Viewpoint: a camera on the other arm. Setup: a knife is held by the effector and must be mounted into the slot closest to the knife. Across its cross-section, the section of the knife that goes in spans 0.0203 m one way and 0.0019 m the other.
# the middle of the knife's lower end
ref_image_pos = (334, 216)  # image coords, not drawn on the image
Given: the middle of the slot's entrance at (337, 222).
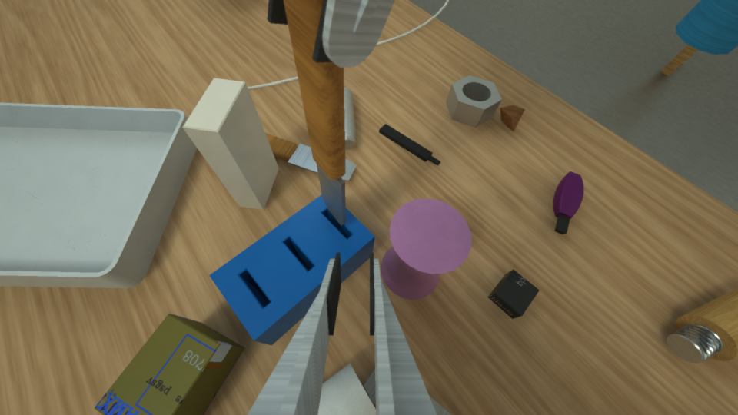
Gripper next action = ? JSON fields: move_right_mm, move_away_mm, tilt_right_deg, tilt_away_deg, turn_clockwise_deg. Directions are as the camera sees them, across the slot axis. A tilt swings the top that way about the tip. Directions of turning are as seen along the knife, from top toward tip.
{"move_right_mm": 0.9, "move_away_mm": -4.4, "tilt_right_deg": -1, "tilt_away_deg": 3, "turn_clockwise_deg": -6}

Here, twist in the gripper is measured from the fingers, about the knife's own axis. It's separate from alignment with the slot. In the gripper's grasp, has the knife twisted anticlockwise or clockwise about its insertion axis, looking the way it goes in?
Clockwise

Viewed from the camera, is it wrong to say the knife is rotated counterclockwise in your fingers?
Yes

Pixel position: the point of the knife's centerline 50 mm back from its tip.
(329, 167)

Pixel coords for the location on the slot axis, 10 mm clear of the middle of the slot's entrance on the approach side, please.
(335, 214)

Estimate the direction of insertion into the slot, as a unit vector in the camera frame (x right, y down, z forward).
[-0.04, 0.49, 0.87]

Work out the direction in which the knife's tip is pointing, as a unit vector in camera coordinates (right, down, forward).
[-0.06, 0.45, 0.89]

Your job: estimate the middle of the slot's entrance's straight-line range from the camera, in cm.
16.6 cm

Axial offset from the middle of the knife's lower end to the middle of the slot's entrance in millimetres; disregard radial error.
0.5 mm

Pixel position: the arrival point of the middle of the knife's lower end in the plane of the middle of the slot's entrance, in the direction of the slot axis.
(334, 216)
